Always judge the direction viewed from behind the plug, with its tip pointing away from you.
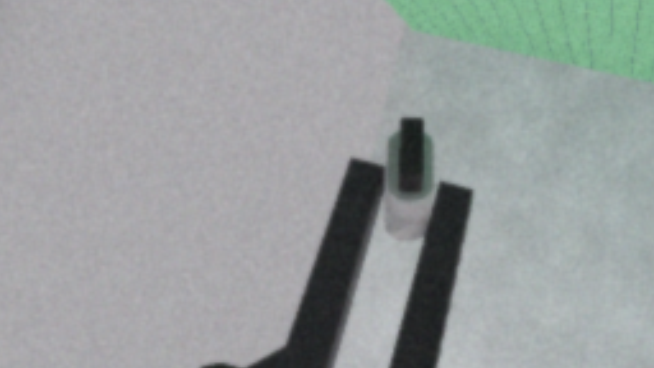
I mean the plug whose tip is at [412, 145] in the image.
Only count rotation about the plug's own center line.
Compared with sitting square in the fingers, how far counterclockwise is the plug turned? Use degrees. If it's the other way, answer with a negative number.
-16.0
